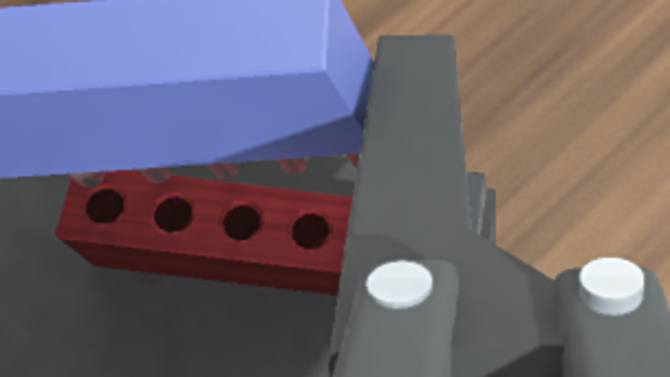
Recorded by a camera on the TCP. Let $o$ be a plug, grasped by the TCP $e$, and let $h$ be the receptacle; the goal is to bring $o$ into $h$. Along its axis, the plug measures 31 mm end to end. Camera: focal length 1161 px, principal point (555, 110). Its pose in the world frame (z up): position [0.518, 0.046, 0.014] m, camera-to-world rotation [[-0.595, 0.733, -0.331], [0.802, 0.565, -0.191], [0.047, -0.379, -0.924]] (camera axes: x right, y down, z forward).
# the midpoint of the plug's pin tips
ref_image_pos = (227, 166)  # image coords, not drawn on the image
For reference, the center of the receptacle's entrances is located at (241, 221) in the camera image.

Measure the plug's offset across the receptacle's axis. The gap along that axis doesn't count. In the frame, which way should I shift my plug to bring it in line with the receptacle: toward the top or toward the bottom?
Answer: bottom

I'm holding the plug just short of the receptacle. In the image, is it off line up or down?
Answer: up

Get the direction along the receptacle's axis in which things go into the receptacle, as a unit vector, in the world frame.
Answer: [0.00, 0.00, -1.00]

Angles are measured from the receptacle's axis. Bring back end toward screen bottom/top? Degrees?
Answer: Toward screen bottom, 2°

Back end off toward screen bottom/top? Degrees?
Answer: Toward screen top, 2°

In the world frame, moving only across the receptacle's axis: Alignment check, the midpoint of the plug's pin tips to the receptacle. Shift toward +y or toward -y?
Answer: +y

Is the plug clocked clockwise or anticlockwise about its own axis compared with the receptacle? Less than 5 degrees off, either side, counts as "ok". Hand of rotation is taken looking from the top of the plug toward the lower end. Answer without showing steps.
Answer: anticlockwise

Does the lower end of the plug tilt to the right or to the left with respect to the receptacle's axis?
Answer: right

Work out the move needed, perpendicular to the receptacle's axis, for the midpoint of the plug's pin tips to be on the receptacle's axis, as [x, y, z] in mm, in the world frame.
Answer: [3.6, 4.3, 0.0]

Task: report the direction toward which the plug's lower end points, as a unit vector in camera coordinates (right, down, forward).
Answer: [0.10, 0.40, 0.91]

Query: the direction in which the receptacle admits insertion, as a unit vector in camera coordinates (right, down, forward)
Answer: [-0.05, 0.38, 0.92]

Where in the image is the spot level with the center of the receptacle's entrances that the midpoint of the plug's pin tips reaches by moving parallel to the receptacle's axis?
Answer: (234, 176)

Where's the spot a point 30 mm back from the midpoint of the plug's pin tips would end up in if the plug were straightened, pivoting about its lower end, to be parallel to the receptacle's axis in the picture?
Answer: (155, 55)

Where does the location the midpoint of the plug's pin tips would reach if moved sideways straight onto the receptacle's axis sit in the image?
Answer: (234, 211)
